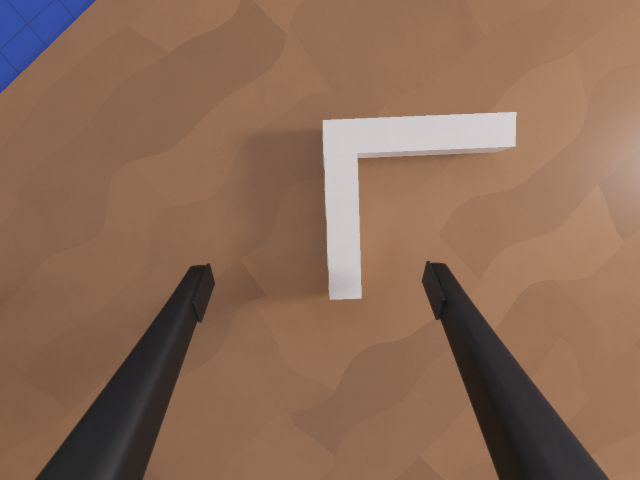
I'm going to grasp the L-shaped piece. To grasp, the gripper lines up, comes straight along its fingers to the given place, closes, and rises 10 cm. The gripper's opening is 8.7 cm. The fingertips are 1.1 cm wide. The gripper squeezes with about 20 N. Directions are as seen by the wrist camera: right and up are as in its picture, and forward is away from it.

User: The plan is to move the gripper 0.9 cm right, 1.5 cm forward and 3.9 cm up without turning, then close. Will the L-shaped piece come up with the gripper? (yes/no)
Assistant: yes
